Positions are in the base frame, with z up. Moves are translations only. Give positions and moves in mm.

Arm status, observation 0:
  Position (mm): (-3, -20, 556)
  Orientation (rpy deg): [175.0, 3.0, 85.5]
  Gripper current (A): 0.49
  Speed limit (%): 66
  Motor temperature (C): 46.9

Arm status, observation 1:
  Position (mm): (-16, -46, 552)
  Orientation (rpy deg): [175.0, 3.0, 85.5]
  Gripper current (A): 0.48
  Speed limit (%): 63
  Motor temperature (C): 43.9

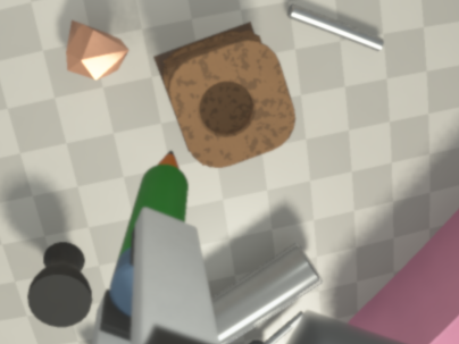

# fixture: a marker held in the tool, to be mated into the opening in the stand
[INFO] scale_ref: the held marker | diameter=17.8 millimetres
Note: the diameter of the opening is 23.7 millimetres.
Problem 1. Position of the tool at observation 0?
(-3, -20, 556)
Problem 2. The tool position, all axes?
(-16, -46, 552)
